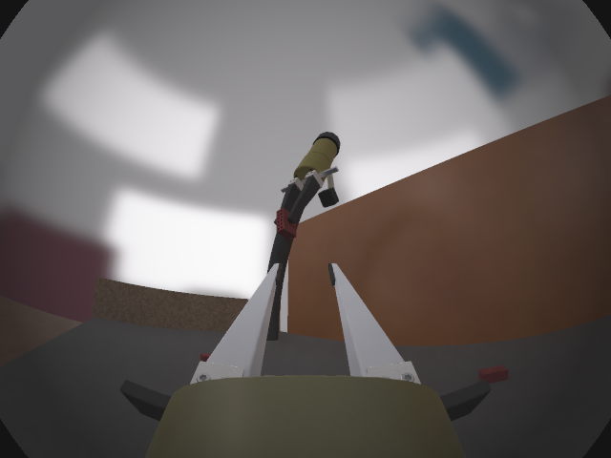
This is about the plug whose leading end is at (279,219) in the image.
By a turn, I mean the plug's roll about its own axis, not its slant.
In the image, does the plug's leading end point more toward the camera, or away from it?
toward
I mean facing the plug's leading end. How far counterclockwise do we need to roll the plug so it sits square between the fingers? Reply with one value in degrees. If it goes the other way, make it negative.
-13.4
